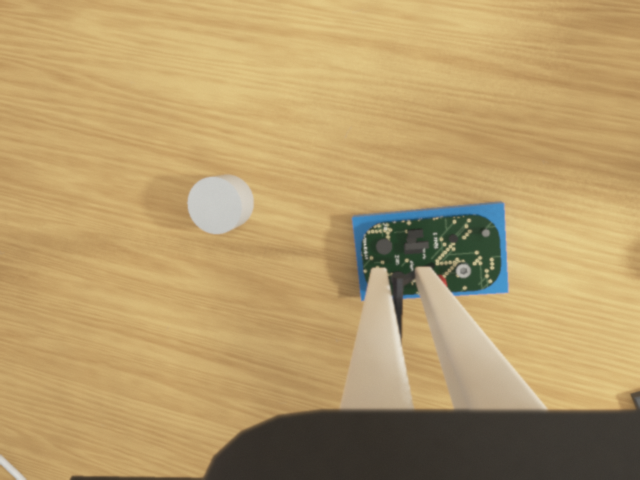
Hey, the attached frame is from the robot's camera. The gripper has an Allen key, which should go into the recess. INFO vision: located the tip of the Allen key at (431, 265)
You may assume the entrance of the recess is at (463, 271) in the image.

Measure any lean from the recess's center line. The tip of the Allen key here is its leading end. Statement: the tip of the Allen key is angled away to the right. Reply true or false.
true
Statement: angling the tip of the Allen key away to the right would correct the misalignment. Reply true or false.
false
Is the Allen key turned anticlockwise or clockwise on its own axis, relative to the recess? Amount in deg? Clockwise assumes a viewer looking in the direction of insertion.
Unclear from this view: probably between 28.0° clockwise and 6.0° anticlockwise. I'd look again from closer, or from another side.
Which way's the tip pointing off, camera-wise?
Away from the camera.
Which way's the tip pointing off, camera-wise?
Away from the camera.
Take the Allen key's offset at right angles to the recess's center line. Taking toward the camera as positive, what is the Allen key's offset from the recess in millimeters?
8.3 mm
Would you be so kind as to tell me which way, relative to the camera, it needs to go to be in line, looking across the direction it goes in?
Away from the camera
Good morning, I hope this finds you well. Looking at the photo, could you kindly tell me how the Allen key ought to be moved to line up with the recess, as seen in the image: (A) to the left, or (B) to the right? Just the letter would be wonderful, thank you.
B
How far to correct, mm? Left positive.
-12.6 mm
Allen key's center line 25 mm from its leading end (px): (424, 269)
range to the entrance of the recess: 22.1 cm
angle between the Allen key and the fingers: 24.6°
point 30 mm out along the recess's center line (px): (472, 291)
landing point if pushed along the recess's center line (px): (431, 261)
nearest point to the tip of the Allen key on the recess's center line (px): (465, 274)
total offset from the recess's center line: 15.1 mm
